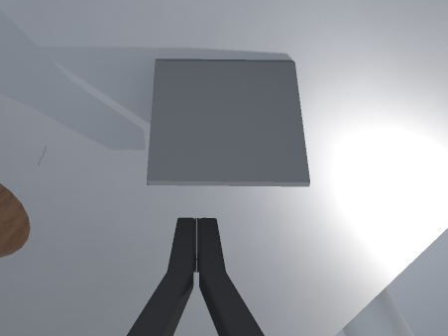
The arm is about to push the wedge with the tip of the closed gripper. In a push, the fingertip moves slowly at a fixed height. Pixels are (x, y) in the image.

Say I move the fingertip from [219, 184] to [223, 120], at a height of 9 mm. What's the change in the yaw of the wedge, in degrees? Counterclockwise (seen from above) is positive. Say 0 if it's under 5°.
0
